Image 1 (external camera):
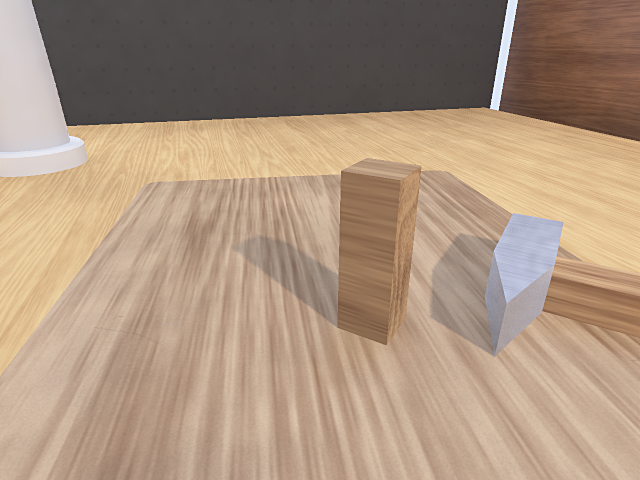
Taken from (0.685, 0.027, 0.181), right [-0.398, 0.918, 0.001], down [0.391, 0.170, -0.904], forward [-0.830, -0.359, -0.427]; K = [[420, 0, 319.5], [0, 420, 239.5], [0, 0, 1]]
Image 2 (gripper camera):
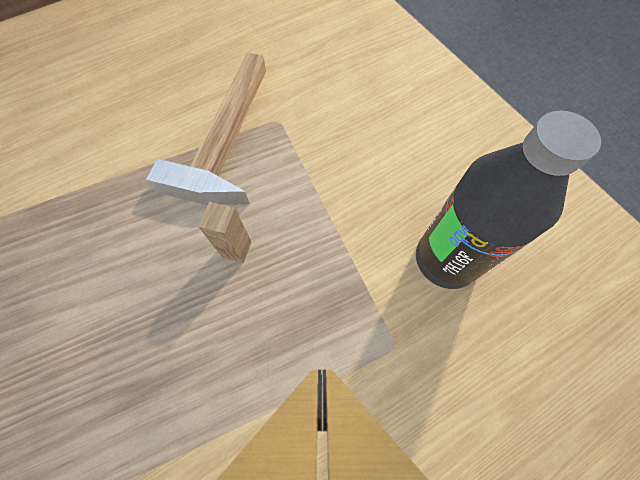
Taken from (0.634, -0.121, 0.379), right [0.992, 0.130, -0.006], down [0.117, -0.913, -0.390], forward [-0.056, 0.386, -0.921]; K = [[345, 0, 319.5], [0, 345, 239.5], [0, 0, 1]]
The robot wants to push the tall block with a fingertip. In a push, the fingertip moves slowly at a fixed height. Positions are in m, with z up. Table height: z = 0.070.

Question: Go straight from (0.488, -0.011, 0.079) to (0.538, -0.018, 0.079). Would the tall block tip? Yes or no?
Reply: No
